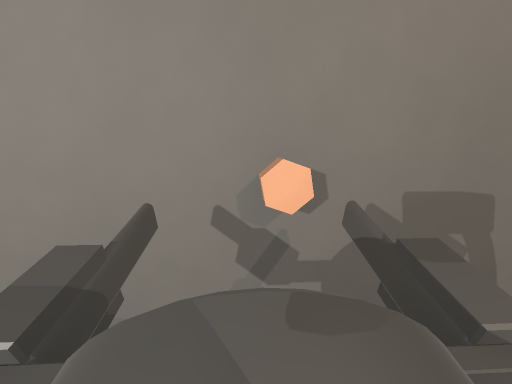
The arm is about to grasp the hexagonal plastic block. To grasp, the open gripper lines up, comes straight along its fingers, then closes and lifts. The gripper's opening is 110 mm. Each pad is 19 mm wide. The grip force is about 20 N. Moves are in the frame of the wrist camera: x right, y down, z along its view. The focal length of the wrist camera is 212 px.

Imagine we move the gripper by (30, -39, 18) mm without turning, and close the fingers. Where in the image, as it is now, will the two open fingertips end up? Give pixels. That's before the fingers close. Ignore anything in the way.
(214, 154) and (376, 153)

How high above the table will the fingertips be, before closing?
16 mm

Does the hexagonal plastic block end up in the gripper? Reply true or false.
false
